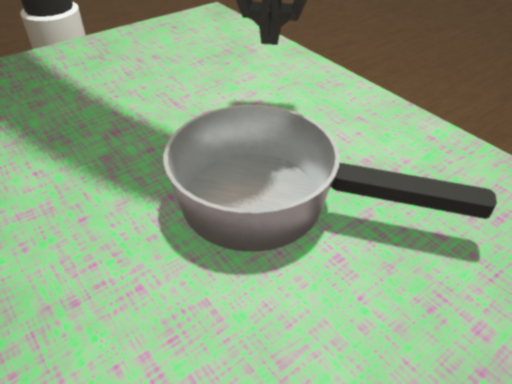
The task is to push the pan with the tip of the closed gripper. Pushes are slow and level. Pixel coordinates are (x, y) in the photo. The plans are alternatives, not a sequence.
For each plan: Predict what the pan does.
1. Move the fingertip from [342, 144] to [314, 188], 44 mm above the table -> It slides, and turns clockwise by about 35° (seen from above).
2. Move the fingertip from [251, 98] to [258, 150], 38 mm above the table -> It slides along with almost no turn.
